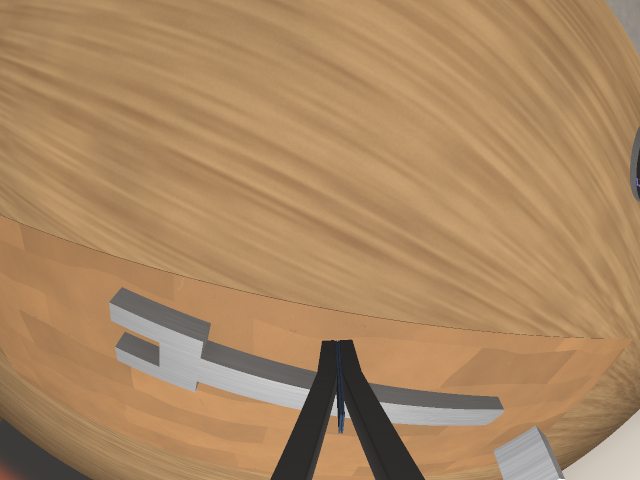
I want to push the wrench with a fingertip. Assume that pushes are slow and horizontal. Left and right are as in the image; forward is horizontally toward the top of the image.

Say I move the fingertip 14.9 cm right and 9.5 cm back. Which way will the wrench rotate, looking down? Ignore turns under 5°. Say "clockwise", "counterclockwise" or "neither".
neither
